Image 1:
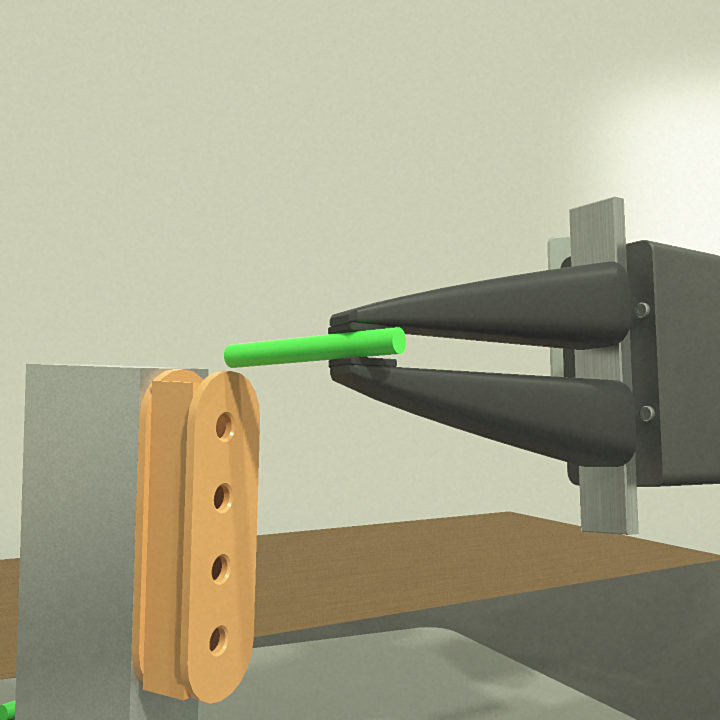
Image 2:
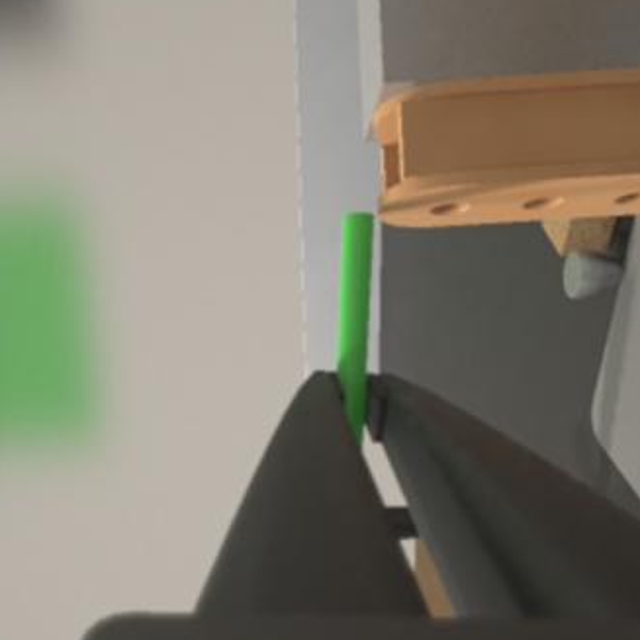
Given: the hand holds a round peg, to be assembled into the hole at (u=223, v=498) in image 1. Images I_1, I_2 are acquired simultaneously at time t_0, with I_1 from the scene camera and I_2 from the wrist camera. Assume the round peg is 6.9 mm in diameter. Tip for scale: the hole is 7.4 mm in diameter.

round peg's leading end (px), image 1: [231, 356]
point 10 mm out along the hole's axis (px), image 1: [251, 501]
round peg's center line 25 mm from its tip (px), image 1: [299, 350]
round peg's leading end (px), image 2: [358, 215]
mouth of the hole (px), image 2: [542, 203]
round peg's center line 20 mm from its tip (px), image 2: [354, 306]
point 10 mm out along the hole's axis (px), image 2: [544, 248]
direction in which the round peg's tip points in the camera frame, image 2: [0.03, -0.99, -0.10]
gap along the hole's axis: 1 mm
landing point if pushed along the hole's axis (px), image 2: [358, 213]
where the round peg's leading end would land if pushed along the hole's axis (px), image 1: [230, 356]
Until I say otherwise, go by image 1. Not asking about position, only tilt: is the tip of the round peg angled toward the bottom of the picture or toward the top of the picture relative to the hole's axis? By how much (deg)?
down, 5 deg
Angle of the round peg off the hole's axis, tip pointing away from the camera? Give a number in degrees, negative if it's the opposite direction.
4
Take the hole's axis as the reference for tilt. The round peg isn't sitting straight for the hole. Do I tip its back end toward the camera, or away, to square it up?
Away
